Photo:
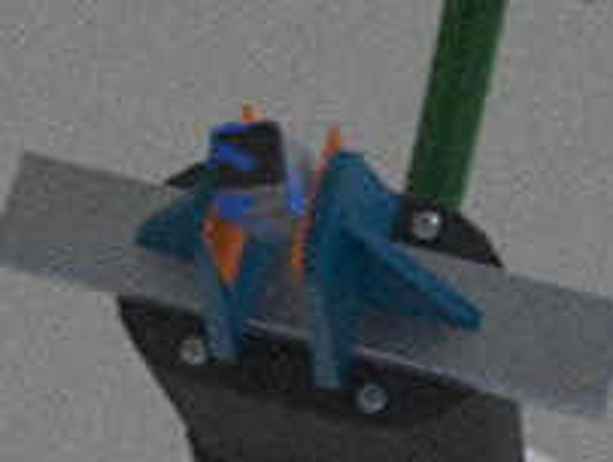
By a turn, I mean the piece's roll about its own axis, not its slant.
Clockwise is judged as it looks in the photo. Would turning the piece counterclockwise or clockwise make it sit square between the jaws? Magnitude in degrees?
Clockwise, 20°
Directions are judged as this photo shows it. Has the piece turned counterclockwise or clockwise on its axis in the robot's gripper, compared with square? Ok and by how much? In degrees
Counterclockwise, 20°
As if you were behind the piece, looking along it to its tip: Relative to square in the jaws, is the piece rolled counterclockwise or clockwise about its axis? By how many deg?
Clockwise, 20°
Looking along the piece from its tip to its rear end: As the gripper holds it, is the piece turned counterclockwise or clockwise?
Counterclockwise
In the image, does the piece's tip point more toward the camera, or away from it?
Toward
